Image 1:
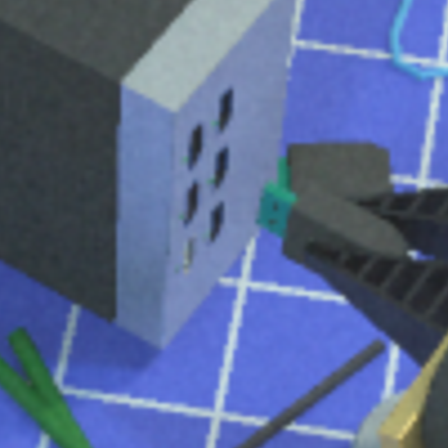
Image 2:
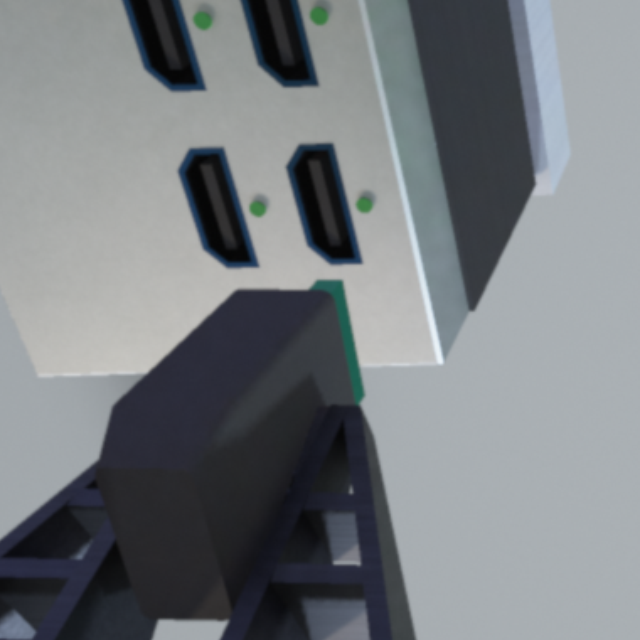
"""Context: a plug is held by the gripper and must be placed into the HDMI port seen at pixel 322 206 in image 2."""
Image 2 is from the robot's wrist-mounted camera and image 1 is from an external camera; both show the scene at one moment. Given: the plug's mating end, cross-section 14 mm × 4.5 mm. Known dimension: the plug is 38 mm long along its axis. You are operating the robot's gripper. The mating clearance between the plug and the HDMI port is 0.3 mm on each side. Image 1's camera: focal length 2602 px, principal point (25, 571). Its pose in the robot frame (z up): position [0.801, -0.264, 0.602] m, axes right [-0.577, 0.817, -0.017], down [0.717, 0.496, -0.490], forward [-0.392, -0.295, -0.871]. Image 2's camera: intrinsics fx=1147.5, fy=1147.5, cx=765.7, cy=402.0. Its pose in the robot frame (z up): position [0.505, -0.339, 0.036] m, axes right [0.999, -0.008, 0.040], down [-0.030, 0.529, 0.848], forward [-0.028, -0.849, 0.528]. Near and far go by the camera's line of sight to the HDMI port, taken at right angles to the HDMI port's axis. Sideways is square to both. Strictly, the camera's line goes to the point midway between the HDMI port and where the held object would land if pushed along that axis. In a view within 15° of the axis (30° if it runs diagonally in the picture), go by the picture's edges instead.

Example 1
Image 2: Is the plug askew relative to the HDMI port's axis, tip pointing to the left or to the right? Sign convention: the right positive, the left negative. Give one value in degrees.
3
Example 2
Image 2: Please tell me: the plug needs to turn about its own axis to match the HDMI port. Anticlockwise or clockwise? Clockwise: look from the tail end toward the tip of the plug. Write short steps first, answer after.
Across its tip, its midline runs from (314, 337) to (355, 338)
Matched to the HDMI port, that would run from (314, 338) to (354, 337)
So it's rolled about 2° clockwise
Answer: anticlockwise
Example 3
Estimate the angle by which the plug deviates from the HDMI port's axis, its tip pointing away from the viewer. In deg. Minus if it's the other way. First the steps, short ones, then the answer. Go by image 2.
Tip at (334, 338)
30 mm back along its center line: (210, 492)
If it were straight, that would be at (221, 504)
The difference has a component of 5.4 px toward the viewer
At about 8.86 px/mm, that's 5.4 / 8.86 = 0.6 mm
Its tail end leans asin(0.6 / 30) = 1° that way, so its tip points away from the viewer
Answer: 1
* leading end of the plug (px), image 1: (263, 200)
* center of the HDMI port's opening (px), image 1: (196, 145)
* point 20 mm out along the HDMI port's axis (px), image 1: (263, 181)
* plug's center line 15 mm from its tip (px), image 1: (316, 229)
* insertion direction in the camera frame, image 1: [-0.82, -0.50, 0.29]
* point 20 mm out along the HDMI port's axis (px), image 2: (261, 275)
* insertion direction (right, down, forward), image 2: [0.01, -0.53, 0.85]
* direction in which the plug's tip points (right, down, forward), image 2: [0.03, -0.49, 0.87]
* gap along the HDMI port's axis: 25.0 mm
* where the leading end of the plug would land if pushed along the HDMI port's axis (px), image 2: (399, 243)
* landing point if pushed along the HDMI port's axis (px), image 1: (177, 154)
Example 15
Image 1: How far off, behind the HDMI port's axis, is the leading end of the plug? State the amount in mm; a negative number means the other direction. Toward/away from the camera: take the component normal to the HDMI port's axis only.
-9.2
